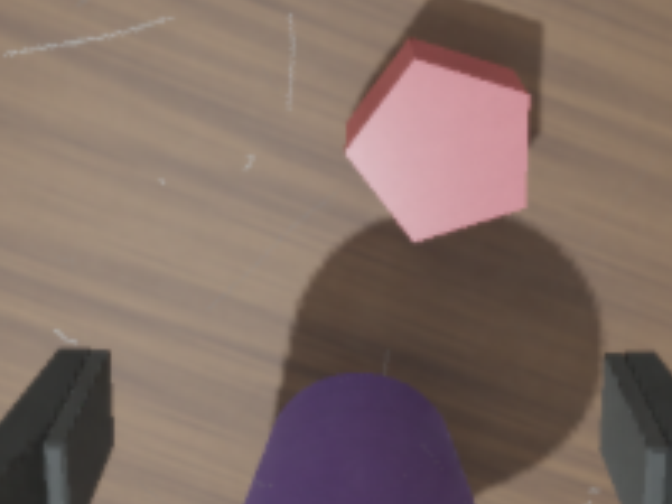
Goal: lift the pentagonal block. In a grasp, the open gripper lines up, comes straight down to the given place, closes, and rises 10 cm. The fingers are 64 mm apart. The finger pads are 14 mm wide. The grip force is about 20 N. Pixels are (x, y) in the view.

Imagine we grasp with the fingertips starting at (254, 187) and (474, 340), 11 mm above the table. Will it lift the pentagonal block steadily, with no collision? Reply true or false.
false
